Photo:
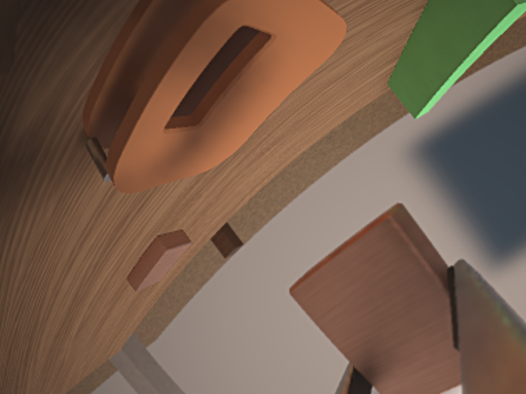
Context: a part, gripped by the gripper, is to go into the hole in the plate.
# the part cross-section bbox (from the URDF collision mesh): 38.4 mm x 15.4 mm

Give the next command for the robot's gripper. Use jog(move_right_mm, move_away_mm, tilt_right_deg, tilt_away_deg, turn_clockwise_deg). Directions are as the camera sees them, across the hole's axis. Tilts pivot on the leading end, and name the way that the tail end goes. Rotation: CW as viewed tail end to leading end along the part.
jog(-0.1, -0.1, 0, 0, 0)
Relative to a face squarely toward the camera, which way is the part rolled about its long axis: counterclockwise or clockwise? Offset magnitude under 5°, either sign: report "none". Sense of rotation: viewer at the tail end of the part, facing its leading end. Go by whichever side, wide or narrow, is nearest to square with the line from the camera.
counterclockwise
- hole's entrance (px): (216, 82)
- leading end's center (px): (341, 245)
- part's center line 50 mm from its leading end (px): (444, 372)
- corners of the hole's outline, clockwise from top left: (243, 25), (275, 37), (198, 127), (163, 132)
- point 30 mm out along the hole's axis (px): (269, 153)
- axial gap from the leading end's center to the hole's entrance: 6.3 cm
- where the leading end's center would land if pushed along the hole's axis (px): (216, 82)
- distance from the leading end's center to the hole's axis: 0.0 cm
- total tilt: 0°
